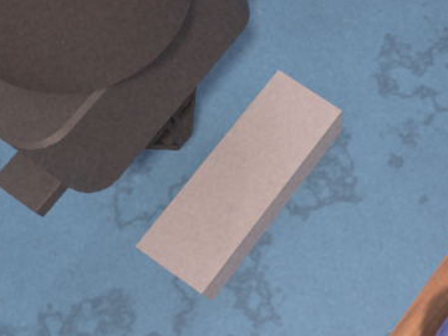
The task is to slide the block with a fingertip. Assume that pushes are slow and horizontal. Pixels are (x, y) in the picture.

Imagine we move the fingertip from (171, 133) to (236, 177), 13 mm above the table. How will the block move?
It slides along with almost no turn.

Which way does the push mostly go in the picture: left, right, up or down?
right
